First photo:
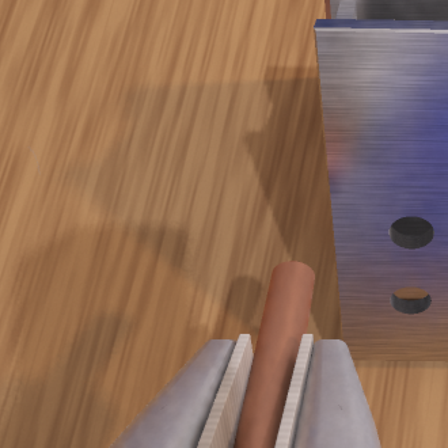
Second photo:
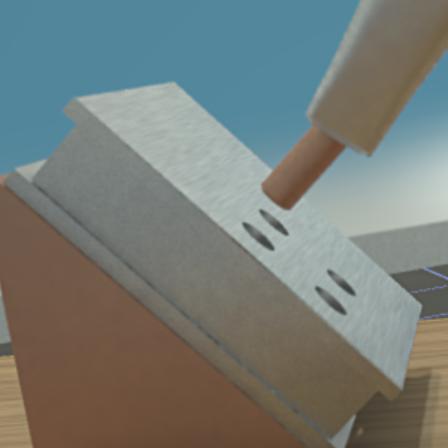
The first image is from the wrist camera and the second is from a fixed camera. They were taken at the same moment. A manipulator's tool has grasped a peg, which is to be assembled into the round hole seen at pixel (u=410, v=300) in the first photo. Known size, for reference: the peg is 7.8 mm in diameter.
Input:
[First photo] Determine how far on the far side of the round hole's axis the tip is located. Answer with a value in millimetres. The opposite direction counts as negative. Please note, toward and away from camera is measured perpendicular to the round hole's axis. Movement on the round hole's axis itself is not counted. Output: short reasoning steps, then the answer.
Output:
The first photo: tip at (293, 273), round hole at (410, 300)
The second photo: tip at (273, 199), round hole at (331, 300)
Let g be the gap along the axis, d the offset away from the first photo's camera, and s the offset to the right in the first photo
s ≈ -24.1 mm
In the first photo it looks -4.6 mm out along the axis: 0.78 g + 0.63 d + 0.07 s = -4.6
In the second photo it looks -22.1 mm across the axis (right is positive): 1.0 d + 0.07 s = -22.1
Solving: g = 12.8 mm, d = -20.4 mm
=> -20.4

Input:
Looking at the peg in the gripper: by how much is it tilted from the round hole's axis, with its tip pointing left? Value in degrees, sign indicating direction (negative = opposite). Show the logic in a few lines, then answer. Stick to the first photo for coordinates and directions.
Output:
Tip at (293, 273)
30 mm back along its center line: (264, 434)
If it were straight, that would be at (256, 434)
The difference has a component of 7.6 px right
At about 7.08 px/mm, that's 7.6 / 7.08 = 1.1 mm
Its back end leans asin(1.1 / 30) = 2° that way, so its tip points left
=> 2
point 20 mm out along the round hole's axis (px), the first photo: (409, 382)
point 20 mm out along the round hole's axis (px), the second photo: (391, 234)
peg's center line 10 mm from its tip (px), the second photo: (306, 162)
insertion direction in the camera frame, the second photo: [-0.68, 0.71, 0.19]
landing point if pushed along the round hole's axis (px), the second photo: (232, 246)
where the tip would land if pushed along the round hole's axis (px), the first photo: (305, 224)

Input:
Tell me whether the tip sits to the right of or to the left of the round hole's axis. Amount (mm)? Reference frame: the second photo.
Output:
23.0 mm left
